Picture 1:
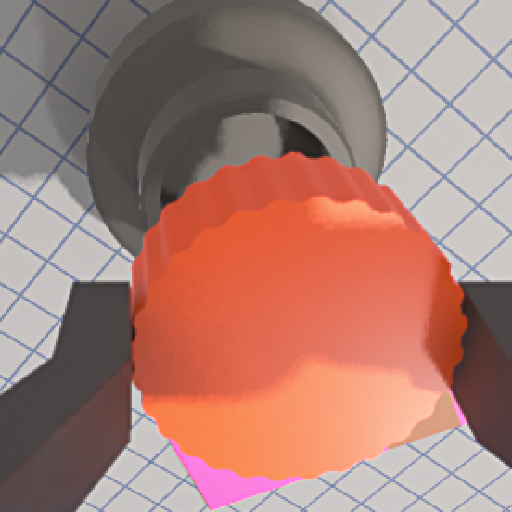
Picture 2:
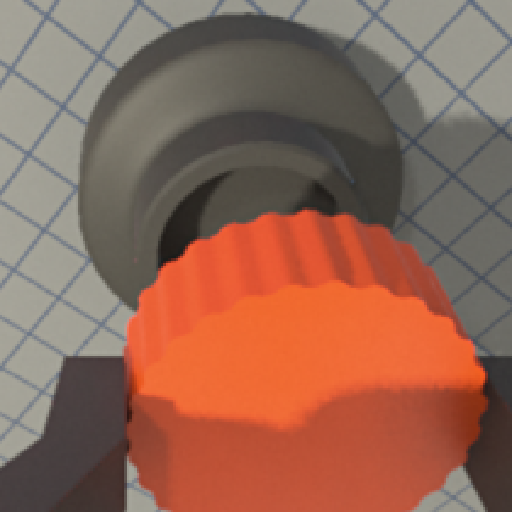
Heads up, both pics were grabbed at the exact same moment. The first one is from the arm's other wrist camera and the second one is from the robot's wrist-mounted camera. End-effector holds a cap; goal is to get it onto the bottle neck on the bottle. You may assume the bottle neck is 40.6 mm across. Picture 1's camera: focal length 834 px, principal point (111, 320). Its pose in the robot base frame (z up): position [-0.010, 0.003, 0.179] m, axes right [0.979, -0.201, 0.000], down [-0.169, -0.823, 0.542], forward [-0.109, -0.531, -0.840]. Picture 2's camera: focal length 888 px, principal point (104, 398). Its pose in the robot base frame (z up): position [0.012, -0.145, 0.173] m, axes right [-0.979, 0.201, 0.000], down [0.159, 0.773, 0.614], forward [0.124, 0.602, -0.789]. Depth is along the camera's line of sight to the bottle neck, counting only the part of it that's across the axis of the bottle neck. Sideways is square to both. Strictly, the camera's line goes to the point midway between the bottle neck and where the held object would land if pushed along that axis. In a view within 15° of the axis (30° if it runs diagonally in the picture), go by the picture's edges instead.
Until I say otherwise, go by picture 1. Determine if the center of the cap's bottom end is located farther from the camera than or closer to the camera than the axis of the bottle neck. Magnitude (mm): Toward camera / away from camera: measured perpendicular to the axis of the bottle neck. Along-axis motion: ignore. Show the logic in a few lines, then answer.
Picture 1: leading end at (276, 295), bottle neck at (248, 200)
Picture 2: leading end at (283, 354), bottle neck at (252, 256)
Let g be the gap along the axis, d the offset away from picture 1's camera, and s the offset to the right in picture 1
s ≈ -0.6 mm
In picture 1 it looks 15.4 mm out along the axis: 0.44 g + 0.9 d = 15.4
In picture 2 it looks 14.7 mm out along the axis: 0.5 g - 0.86 d + 0.03 s = 14.7
Solving: g = 32.0 mm, d = 1.5 mm
Answer: Farther, 1.5 mm

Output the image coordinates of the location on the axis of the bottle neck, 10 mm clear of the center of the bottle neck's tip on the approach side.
(256, 223)

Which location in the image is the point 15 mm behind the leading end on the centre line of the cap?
(294, 347)

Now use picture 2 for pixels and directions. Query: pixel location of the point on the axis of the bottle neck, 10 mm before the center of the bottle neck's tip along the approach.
(260, 285)

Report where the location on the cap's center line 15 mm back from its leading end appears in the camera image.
(300, 424)

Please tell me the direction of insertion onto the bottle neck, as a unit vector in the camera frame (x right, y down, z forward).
[0.00, -0.61, 0.79]

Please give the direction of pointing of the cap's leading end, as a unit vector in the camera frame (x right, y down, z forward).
[0.00, -0.65, 0.76]

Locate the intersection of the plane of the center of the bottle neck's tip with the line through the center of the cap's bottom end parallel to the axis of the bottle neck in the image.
(253, 247)

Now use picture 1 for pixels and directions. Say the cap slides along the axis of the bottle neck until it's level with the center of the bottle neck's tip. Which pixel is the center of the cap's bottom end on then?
(247, 207)
